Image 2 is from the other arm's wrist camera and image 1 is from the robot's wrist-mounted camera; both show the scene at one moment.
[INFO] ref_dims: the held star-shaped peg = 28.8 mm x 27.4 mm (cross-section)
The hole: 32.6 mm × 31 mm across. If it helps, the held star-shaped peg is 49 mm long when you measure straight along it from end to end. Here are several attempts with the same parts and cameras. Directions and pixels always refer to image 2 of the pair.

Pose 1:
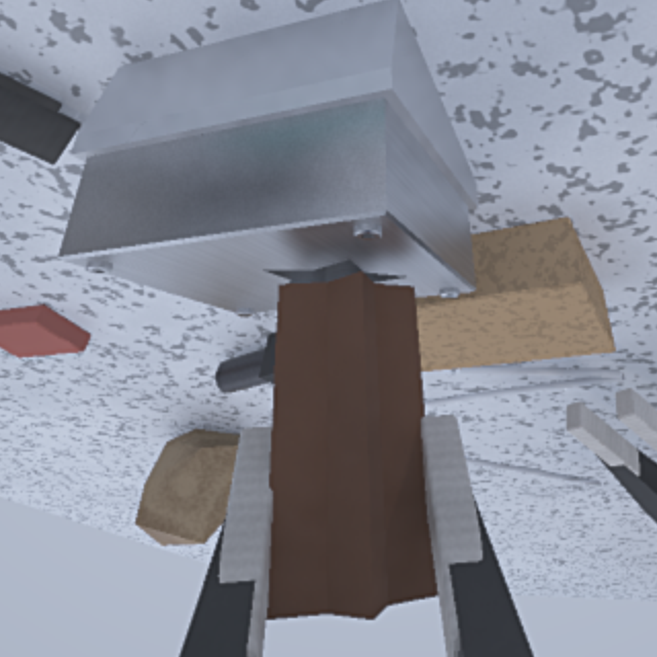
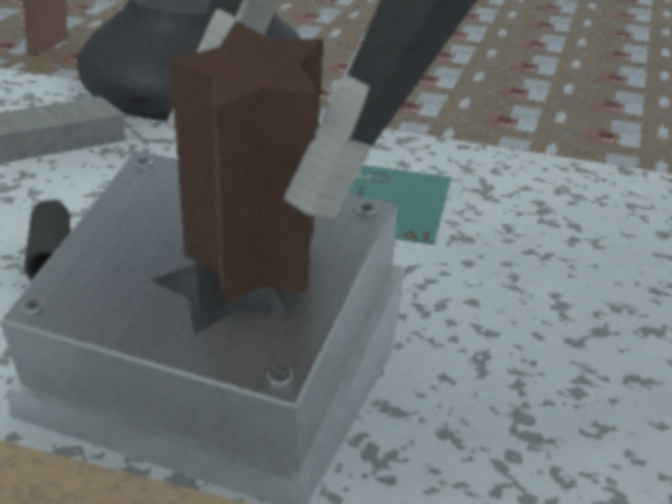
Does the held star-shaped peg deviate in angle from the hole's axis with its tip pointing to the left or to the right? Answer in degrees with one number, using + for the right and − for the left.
-3

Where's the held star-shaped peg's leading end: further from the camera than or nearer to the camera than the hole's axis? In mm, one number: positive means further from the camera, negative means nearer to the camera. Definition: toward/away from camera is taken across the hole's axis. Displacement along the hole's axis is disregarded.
2

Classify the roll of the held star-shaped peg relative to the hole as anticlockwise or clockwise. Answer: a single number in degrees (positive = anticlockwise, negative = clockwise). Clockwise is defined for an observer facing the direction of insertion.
-1

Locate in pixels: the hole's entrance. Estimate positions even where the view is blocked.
(226, 281)

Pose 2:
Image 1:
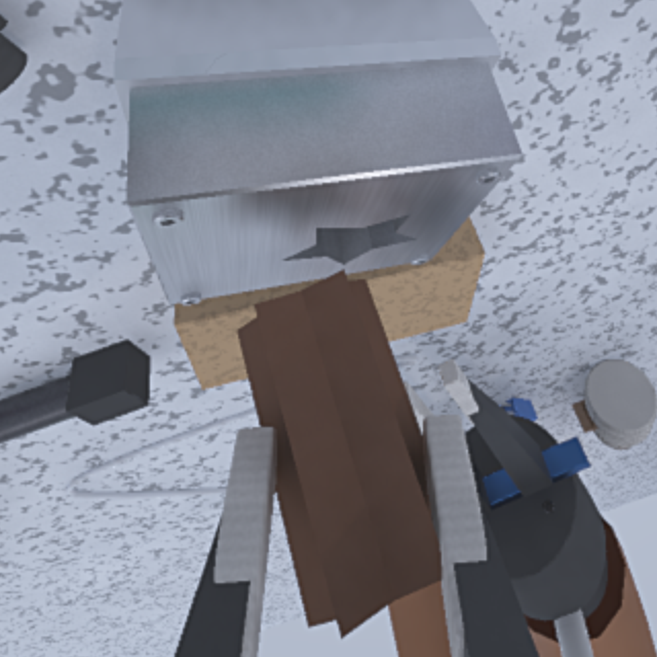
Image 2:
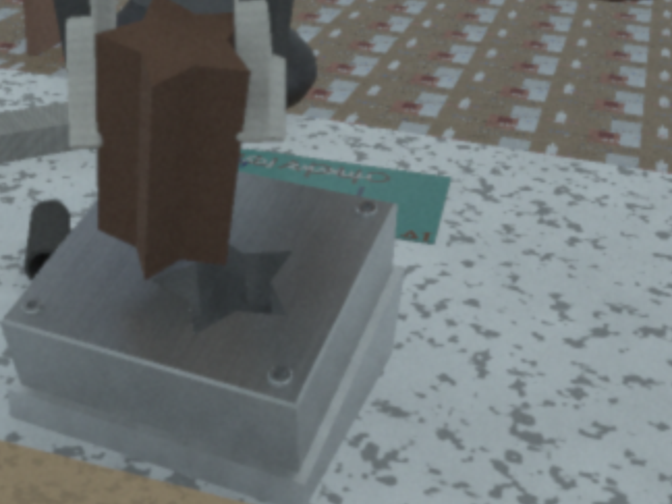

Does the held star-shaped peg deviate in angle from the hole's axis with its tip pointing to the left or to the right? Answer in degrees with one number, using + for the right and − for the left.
-9

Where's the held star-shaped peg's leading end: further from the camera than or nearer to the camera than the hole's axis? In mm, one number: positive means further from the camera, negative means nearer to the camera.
7

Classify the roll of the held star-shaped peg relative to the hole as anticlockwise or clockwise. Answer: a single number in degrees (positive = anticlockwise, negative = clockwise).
7

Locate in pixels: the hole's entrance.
(226, 281)

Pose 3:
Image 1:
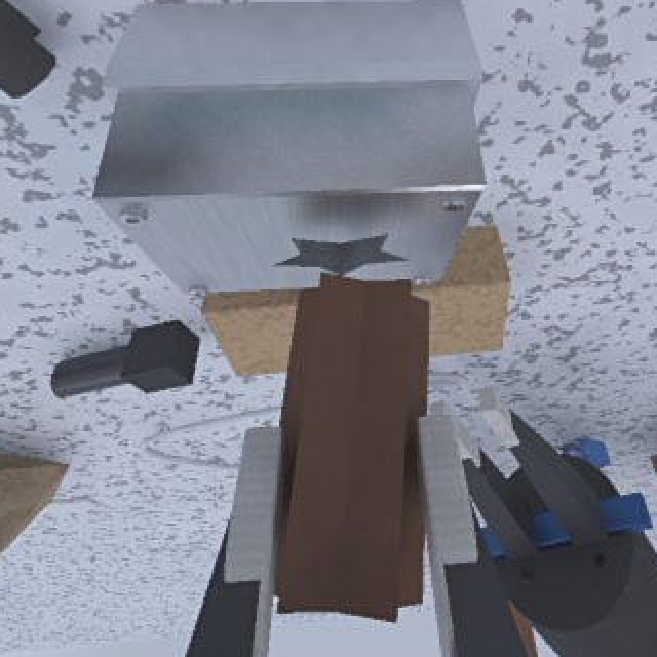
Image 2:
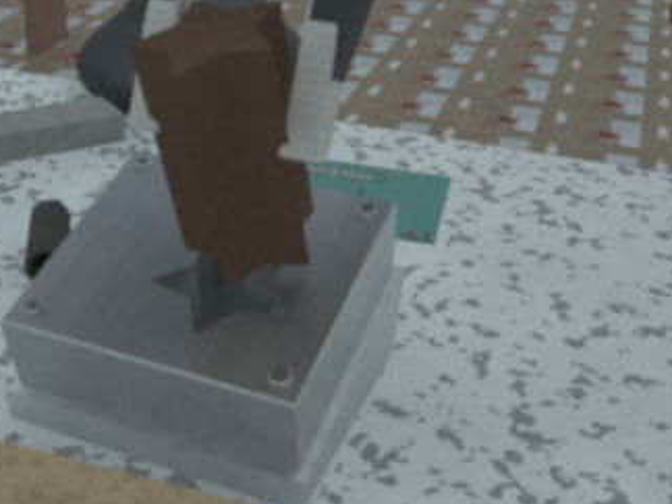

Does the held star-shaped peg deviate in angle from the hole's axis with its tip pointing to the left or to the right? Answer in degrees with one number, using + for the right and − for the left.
7

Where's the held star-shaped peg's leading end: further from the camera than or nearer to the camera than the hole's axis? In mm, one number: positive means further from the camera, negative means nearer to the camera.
2

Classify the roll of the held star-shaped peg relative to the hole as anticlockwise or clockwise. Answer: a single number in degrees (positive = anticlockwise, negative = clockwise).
0

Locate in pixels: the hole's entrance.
(226, 281)

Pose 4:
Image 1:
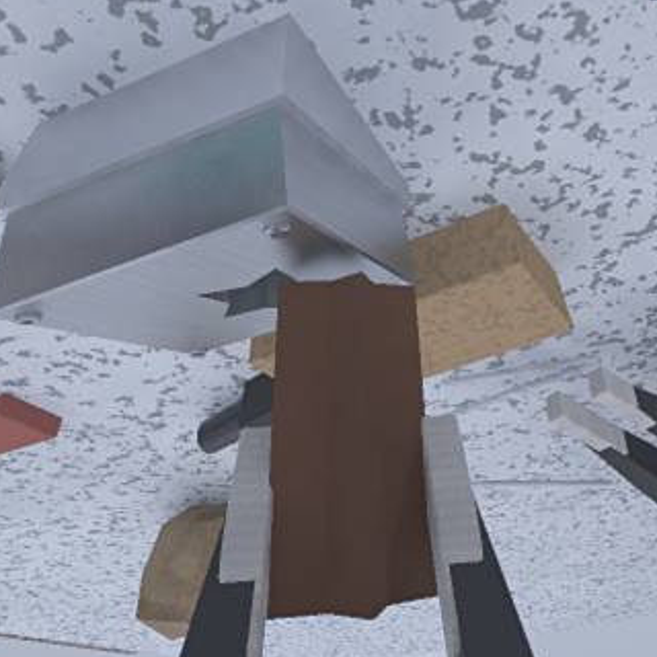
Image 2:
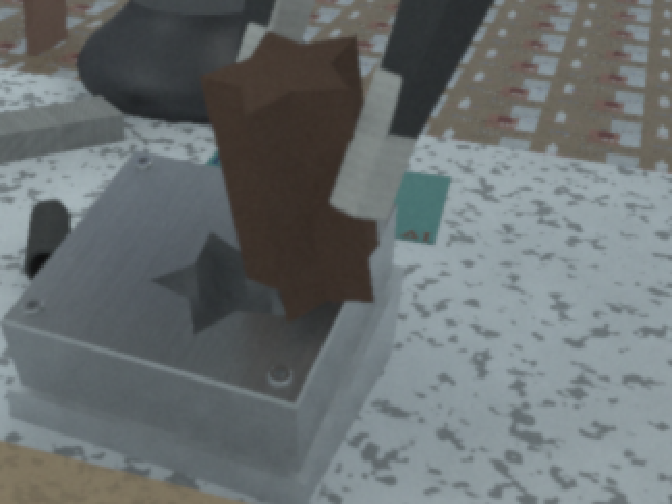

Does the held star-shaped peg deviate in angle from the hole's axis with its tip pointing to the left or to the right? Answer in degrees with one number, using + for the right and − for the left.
7

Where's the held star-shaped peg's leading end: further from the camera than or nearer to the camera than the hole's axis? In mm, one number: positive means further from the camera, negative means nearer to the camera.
-5

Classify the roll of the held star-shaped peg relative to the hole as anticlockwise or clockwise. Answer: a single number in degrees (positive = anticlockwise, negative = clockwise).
-3

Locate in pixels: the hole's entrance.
(226, 281)

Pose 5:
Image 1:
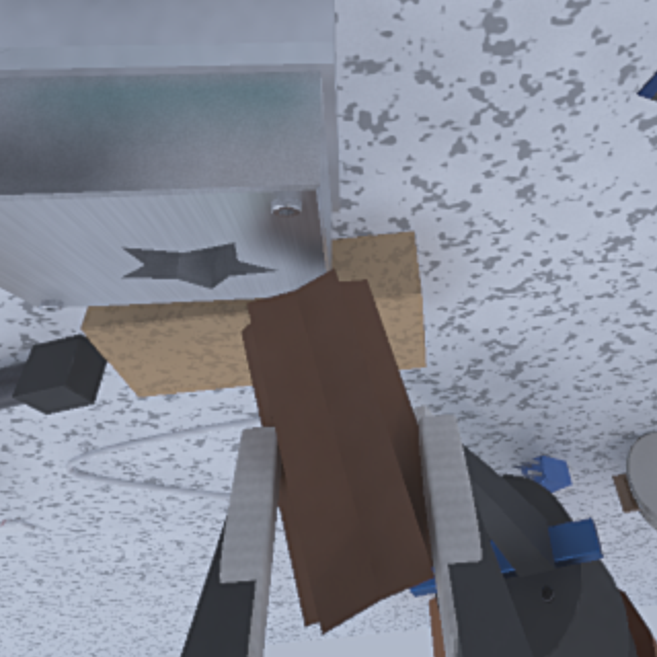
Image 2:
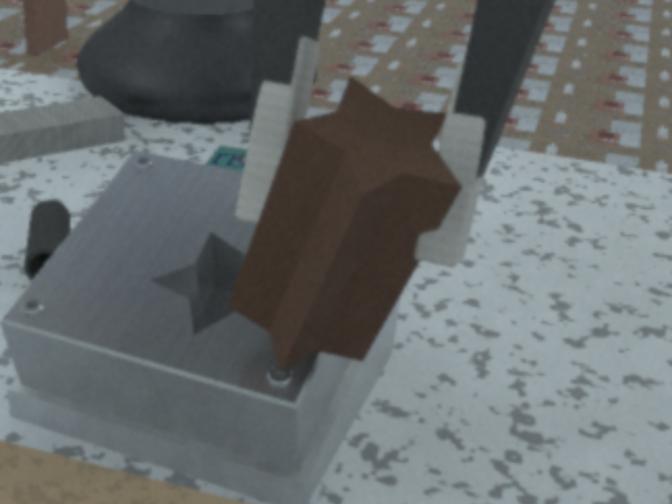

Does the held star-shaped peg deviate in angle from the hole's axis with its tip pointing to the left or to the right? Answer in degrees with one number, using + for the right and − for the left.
-17

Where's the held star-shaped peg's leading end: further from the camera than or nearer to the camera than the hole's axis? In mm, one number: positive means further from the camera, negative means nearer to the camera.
-17

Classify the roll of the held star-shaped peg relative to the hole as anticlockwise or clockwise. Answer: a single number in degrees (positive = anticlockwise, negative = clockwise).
6

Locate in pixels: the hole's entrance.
(226, 281)
